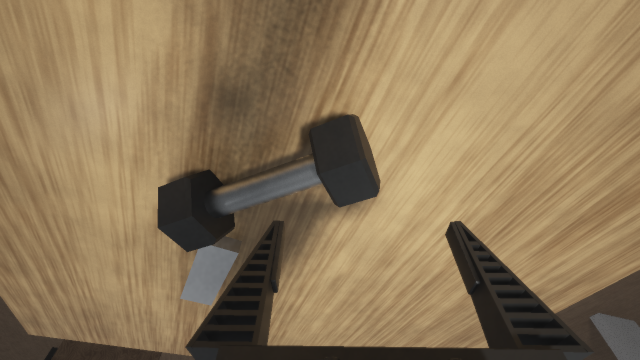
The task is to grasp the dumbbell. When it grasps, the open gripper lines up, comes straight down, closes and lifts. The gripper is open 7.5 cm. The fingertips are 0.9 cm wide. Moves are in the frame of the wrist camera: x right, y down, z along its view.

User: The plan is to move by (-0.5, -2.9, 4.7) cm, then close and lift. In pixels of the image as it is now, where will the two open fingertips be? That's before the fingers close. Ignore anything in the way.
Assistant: (285, 168) and (405, 168)

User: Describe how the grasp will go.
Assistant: It slips out of the fingers as they lift.

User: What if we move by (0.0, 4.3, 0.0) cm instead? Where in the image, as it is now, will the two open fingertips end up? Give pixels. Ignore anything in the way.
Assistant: (284, 318) and (447, 320)

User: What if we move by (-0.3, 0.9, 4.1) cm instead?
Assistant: (288, 231) and (413, 232)
